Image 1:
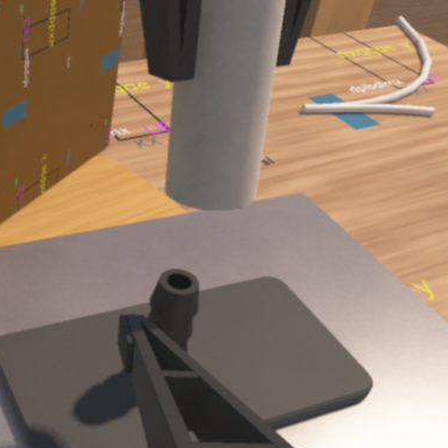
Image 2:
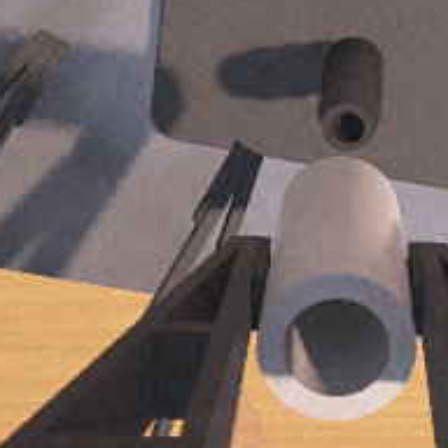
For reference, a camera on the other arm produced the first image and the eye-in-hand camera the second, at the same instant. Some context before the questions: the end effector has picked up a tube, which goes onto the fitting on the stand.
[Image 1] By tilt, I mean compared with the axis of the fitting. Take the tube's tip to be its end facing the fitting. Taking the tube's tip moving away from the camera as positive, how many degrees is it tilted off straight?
-9°
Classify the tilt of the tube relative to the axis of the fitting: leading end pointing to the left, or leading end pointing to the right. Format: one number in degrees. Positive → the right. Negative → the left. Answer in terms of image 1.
6
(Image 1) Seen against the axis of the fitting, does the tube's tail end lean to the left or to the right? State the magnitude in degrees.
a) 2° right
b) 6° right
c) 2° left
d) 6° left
d
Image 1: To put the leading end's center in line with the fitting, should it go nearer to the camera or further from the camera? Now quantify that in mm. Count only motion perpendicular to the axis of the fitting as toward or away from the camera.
2 mm further
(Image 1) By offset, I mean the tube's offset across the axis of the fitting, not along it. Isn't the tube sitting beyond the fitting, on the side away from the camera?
No
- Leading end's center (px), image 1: (209, 193)
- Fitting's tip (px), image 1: (179, 281)
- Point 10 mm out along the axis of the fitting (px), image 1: (188, 241)
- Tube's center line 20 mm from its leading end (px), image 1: (222, 78)
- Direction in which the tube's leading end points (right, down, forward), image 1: [-0.01, 0.86, 0.51]
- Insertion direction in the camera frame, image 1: [-0.08, 0.75, 0.66]
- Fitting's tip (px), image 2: (347, 127)
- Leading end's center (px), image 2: (339, 212)
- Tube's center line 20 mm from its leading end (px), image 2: (338, 263)
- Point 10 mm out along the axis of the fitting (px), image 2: (344, 156)
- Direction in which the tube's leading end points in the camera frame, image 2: [-0.04, -0.31, 0.95]
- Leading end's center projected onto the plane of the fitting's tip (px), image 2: (347, 142)
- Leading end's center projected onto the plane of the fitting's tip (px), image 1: (186, 288)
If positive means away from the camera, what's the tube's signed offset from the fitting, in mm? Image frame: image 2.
+2 mm
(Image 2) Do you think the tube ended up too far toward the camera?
No
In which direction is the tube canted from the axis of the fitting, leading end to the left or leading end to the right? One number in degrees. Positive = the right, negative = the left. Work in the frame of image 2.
-1
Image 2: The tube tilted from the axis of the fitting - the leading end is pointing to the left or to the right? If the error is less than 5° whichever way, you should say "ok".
ok
